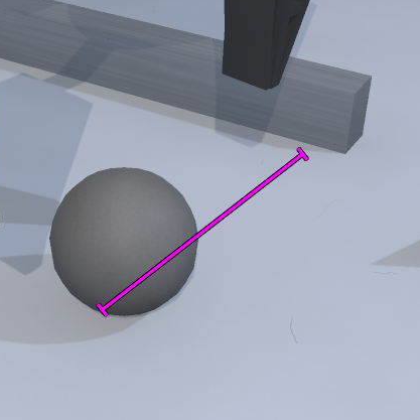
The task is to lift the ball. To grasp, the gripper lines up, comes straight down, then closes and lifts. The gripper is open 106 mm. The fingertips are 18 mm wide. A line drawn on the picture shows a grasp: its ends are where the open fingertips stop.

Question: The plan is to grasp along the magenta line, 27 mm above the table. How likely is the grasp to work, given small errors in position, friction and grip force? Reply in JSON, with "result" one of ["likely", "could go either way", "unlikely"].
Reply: {"result": "unlikely"}
